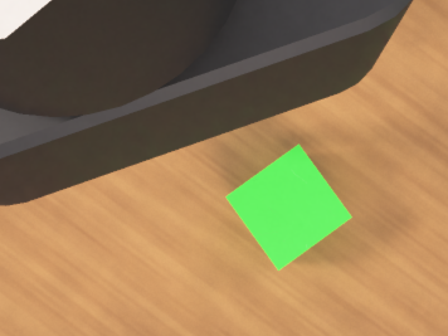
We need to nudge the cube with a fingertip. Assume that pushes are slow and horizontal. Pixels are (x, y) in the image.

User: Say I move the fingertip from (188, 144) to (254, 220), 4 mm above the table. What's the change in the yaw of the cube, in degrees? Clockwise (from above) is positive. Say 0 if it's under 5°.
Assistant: -19
